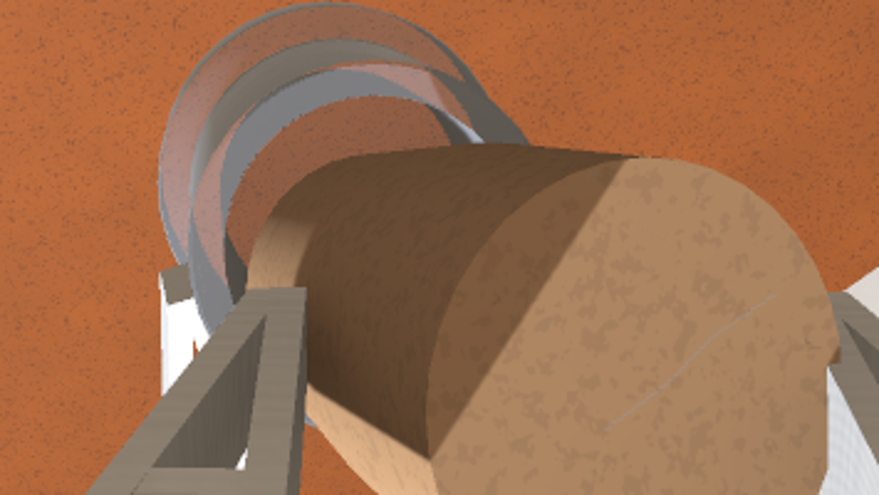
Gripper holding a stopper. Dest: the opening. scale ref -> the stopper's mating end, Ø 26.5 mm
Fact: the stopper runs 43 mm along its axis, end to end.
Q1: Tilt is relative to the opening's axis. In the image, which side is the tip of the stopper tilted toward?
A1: Left
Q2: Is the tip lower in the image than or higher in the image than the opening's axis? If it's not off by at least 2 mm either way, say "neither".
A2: neither
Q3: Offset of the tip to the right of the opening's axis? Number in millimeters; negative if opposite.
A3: -2
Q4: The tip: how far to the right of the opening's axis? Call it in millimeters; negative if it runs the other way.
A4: -2
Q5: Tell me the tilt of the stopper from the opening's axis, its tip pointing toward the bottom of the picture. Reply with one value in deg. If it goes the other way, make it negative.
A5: 1
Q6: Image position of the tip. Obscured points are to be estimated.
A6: (370, 284)
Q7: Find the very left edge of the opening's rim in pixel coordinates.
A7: (224, 249)
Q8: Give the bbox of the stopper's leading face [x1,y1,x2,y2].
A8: [246, 154, 487, 416]
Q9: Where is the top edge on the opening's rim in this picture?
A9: (375, 95)
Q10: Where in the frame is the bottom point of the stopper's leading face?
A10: (370, 415)
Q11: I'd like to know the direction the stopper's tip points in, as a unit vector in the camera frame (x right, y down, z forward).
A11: [-0.35, 0.04, 0.94]
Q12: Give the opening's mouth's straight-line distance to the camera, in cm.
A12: 16.4 cm
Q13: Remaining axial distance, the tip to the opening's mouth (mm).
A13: Hard to tell from nearly end-on: probably 2 to 19 mm. A side view would help.
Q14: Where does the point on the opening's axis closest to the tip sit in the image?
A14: (390, 272)
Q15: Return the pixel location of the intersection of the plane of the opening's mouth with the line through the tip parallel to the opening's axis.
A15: (357, 259)
